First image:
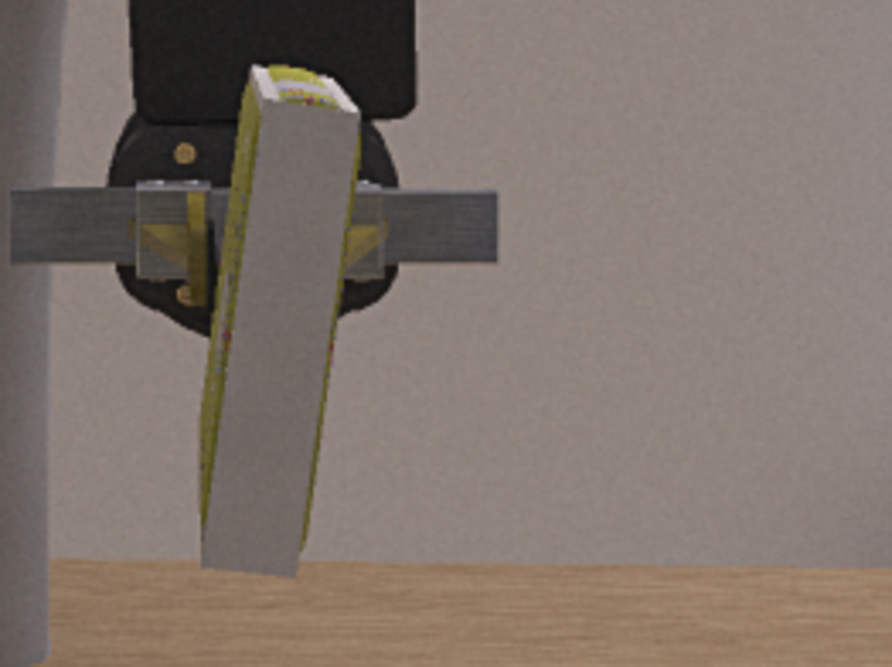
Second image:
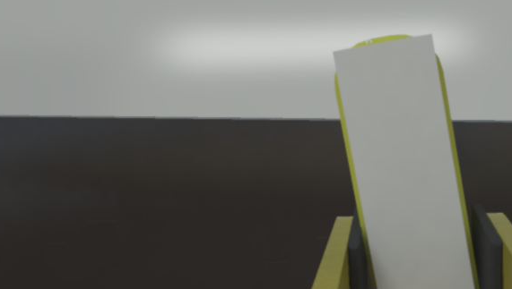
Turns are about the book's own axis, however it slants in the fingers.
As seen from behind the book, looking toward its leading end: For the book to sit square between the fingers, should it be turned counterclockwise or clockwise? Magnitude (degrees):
Clockwise, 8°
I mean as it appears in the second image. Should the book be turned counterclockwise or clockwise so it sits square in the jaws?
Clockwise
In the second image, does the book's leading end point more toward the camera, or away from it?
Away
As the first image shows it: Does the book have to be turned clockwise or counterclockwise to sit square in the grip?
Counterclockwise
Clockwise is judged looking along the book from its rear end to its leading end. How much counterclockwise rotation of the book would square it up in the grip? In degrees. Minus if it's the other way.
-8
